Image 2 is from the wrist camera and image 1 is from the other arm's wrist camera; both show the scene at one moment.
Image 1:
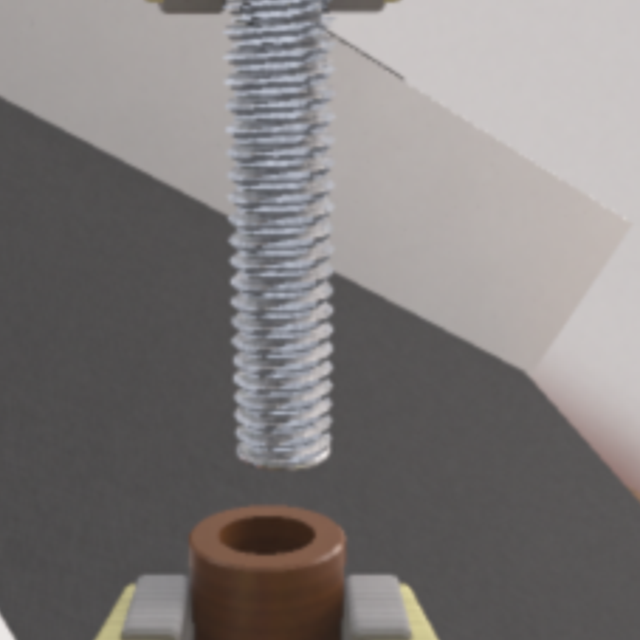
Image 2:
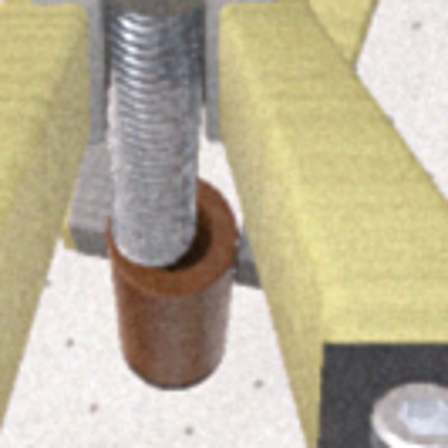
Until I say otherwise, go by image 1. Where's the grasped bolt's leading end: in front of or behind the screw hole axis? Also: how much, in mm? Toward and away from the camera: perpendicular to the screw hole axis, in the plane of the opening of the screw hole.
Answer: 3.6 mm behind
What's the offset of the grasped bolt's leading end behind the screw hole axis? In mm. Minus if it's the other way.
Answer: 3.6
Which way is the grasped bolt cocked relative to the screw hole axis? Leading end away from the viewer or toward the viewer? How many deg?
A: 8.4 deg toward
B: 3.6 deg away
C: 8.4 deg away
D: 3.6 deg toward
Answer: B
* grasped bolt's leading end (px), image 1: [283, 453]
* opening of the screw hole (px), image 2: [172, 232]
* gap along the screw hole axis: 9.5 mm
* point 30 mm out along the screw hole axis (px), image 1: [263, 293]
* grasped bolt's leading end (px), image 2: [152, 229]
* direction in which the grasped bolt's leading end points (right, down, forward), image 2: [0.00, 0.58, 0.81]
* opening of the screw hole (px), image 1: [266, 534]
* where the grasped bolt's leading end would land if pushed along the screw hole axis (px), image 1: [283, 523]
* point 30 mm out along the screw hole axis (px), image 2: [172, 150]
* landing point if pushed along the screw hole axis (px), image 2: [153, 252]
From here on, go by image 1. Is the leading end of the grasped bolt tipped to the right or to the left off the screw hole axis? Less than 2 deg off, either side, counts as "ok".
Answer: ok
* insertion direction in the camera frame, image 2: [0.02, 0.53, 0.85]
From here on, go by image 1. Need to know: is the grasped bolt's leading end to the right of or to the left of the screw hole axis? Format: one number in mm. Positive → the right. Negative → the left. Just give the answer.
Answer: 2.2
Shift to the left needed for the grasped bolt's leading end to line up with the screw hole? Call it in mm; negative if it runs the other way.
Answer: 2.2
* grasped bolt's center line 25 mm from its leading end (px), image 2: [153, 147]
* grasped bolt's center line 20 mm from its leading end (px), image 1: [282, 293]
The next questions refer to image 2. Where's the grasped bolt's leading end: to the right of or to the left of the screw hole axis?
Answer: left
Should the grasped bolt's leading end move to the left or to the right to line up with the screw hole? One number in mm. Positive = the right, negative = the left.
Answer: 2.9
